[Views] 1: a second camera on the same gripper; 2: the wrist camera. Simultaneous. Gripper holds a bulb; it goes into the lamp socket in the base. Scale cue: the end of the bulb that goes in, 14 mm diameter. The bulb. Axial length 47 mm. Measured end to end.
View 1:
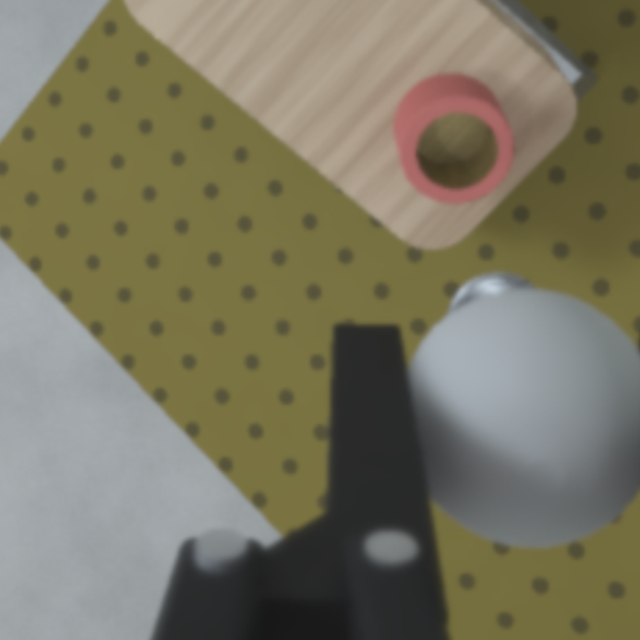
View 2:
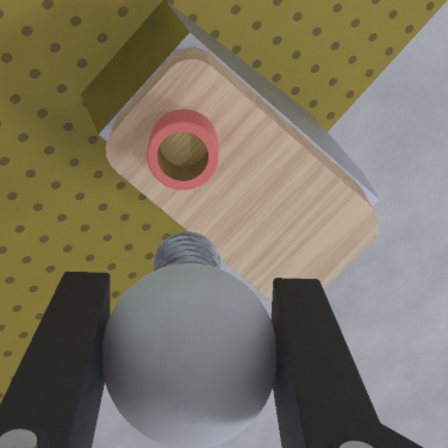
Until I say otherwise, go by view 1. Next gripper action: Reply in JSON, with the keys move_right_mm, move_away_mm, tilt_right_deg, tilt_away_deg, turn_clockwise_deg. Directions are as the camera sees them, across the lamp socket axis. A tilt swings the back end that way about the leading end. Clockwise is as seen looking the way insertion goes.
{"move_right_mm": 2.2, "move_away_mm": 1.1, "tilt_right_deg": 0, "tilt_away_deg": 5, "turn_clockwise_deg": 0}
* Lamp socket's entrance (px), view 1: [457, 151]
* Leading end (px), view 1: [497, 316]
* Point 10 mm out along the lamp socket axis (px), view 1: [463, 170]
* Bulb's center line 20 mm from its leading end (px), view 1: [515, 375]
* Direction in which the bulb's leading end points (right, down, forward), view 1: [0.06, -0.28, 0.96]
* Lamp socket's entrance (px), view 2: [182, 156]
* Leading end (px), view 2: [186, 259]
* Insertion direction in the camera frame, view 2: [0.03, -0.24, 0.97]
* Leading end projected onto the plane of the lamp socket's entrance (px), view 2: [190, 157]
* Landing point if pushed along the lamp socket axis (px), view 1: [444, 149]
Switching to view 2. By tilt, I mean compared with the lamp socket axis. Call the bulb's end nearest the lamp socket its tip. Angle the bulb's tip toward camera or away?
away
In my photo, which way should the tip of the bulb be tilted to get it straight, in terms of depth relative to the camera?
Away from the camera
